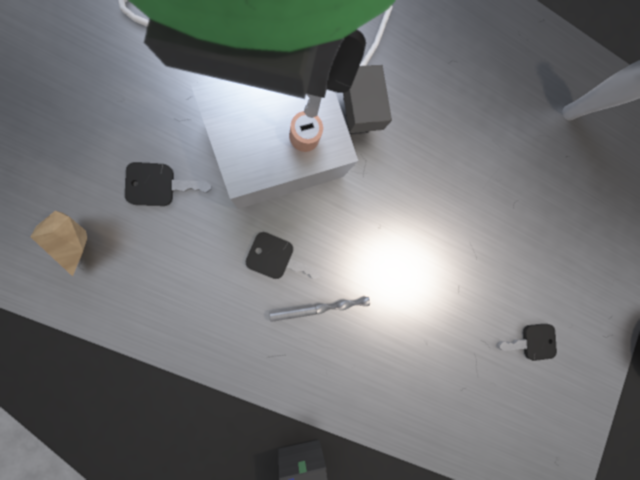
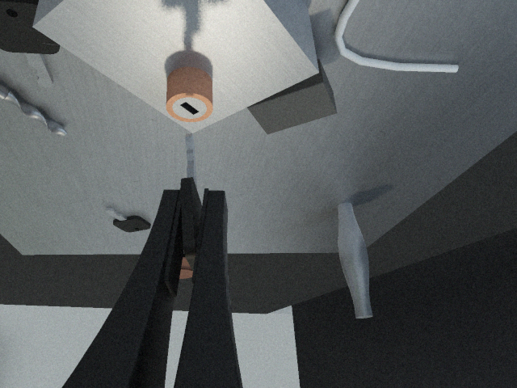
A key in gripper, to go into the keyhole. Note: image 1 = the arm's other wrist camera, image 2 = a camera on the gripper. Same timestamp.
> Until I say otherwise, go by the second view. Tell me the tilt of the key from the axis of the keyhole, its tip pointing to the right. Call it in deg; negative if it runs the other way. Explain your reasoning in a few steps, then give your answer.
Tip at (189, 135)
30 mm back along its center line: (193, 208)
If it were straight, that would be at (189, 210)
The difference has a component of 4.4 px to the right
At about 3.05 px/mm, that's 4.4 / 3.05 = 1.4 mm
Its tail end leans asin(1.4 / 30) = 3° that way, so its tip points to the left
Answer: -3
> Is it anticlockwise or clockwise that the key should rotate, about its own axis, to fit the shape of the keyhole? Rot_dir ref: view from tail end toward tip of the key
Anticlockwise
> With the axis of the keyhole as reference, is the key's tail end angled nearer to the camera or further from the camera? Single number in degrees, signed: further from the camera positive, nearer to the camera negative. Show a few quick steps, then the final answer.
If it were straight, the key would be seen about 56° from end-on
It's seen about 53° from end-on
Its tail end leans 56 - 53 = 3° nearer to the camera, so its tip points further from the camera
Answer: -3
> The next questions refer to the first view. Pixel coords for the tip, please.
(310, 115)
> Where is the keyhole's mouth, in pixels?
(307, 127)
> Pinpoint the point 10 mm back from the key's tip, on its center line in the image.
(312, 103)
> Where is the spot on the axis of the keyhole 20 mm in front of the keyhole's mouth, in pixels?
(312, 107)
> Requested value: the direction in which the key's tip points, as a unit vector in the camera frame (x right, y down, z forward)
[-0.15, 0.11, 0.98]
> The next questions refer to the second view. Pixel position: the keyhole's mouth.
(189, 108)
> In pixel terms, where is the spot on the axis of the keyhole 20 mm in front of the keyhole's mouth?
(189, 153)
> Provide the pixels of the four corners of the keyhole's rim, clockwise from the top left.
(179, 104), (185, 101), (199, 111), (193, 114)
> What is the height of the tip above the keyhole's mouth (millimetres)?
12.3 mm
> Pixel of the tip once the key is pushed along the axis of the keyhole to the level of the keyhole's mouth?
(189, 108)
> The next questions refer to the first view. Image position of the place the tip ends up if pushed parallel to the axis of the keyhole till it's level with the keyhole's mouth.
(307, 126)
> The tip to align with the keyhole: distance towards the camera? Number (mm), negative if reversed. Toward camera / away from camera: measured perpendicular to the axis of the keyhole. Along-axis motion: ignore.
0.1
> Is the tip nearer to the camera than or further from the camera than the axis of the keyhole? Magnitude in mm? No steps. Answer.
Further, 0.1 mm
